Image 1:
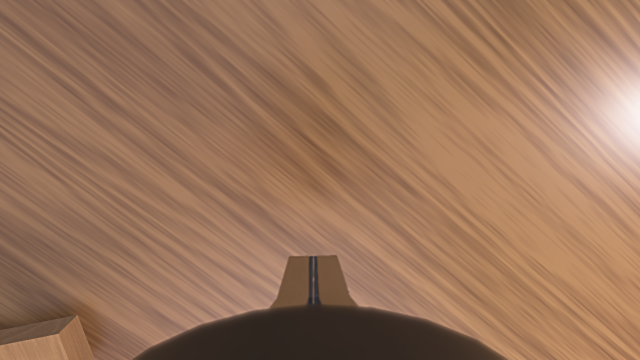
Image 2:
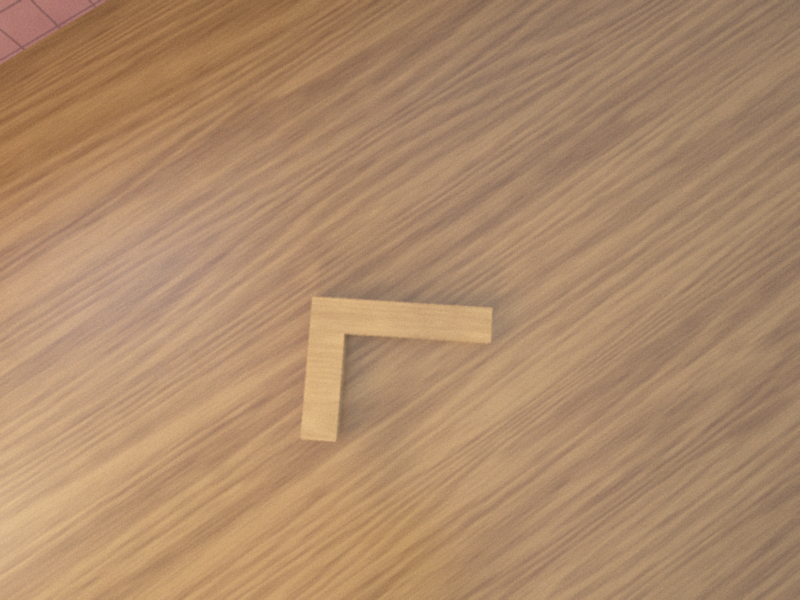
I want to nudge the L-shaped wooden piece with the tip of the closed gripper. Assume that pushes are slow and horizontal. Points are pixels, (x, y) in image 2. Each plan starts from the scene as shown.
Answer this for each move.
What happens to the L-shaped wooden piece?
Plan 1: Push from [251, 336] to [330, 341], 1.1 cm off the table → It slides along with almost no turn.
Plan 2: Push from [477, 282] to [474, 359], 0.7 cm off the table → It slides, and turns clockwise by about 25° (seen from above).
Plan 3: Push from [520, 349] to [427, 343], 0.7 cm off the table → It slides along with almost no turn.
